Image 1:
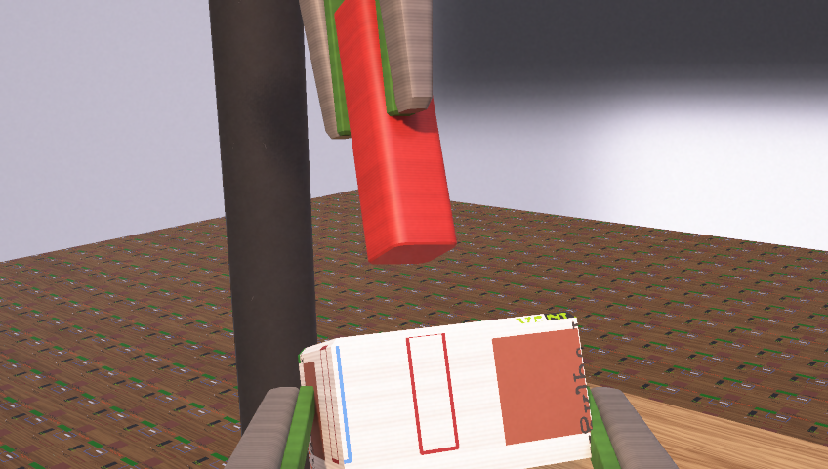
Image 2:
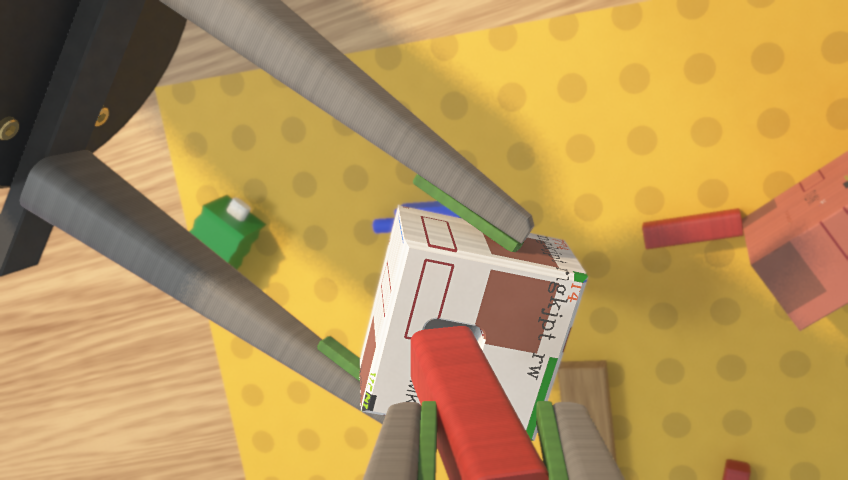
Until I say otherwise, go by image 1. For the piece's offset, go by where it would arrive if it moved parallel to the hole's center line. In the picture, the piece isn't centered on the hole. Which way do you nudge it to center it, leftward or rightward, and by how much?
Rightward, 2.7 mm

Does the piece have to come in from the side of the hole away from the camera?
No

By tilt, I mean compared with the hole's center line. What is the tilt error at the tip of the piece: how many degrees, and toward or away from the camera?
7° toward the camera

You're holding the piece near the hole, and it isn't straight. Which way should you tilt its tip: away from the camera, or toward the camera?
away
